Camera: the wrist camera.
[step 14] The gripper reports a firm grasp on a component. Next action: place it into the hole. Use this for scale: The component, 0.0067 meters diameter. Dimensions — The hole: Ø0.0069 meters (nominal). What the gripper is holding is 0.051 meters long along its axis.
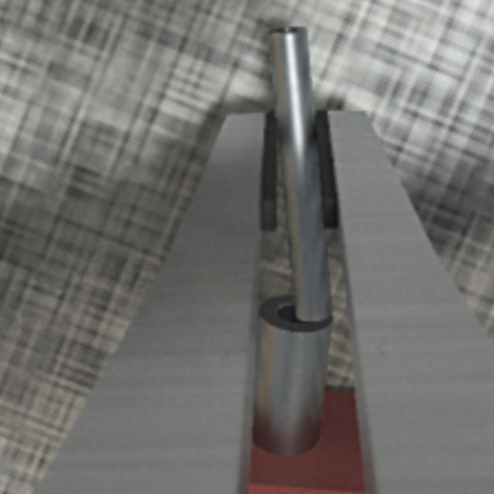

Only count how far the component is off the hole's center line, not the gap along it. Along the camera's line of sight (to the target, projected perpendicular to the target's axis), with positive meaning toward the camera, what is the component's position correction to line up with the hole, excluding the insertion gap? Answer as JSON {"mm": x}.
{"mm": -4}
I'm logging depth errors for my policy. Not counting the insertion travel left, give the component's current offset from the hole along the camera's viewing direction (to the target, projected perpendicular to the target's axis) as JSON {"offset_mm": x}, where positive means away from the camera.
{"offset_mm": -4}
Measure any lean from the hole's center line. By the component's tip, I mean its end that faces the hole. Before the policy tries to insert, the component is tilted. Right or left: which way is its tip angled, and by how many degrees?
Right, 11 degrees
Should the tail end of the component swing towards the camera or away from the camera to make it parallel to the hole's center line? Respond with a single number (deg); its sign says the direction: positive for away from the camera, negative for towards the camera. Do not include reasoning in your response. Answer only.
0
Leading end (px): (313, 312)
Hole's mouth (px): (295, 313)
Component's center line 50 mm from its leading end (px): (288, 33)
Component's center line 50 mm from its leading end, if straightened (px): (344, 34)
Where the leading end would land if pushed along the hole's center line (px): (312, 327)
